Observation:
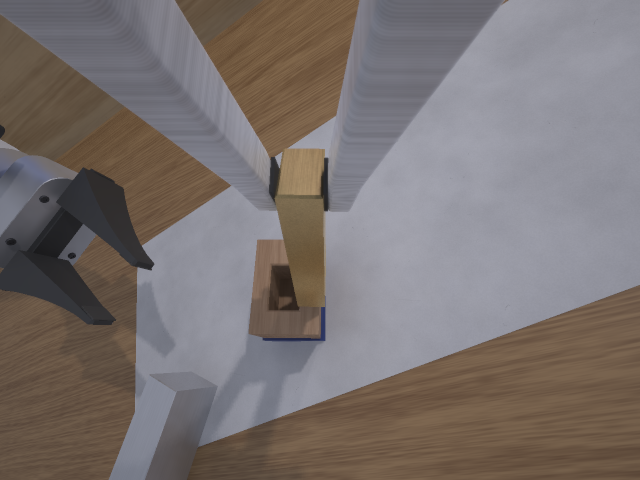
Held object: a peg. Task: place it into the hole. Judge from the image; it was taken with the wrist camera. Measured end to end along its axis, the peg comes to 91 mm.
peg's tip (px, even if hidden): x=312, y=287
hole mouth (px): x=284, y=286
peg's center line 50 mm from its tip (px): x=308, y=239
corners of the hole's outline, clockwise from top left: x=271, y=265, x=300, y=265, x=299, y=310, x=267, y=310
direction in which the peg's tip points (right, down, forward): [0.01, 0.57, 0.82]
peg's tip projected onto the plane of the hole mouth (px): x=312, y=288
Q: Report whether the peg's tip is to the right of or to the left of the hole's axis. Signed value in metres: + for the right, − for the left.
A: +0.0173
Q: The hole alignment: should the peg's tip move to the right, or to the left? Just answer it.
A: left
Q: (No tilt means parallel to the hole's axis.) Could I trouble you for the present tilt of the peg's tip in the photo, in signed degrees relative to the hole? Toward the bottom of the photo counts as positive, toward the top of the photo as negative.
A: +14°
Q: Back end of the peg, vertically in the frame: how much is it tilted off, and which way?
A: 14°, up
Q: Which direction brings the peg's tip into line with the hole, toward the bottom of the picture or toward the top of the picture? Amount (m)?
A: up, 0.0012 m
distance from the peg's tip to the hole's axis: 0.0173 m
